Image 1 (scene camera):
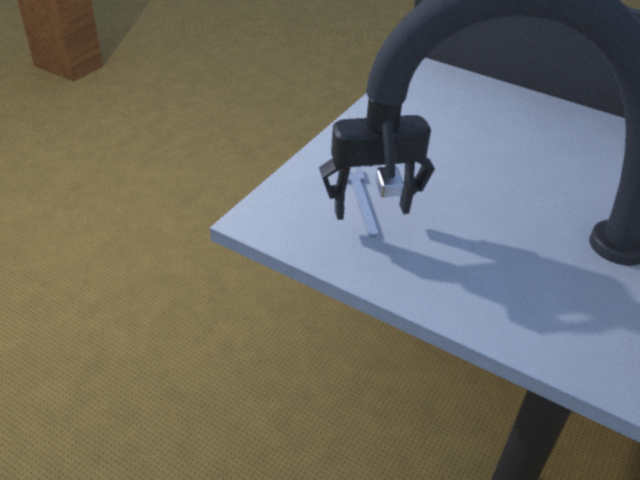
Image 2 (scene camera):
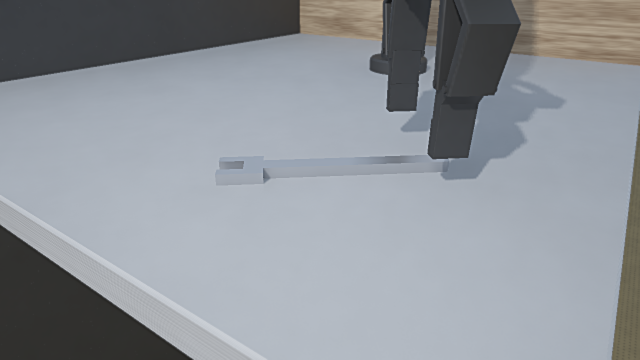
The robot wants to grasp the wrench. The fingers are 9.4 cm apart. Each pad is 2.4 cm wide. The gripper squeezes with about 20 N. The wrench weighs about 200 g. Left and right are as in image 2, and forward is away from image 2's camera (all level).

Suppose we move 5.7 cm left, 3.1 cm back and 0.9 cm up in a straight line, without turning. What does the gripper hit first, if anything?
Nothing
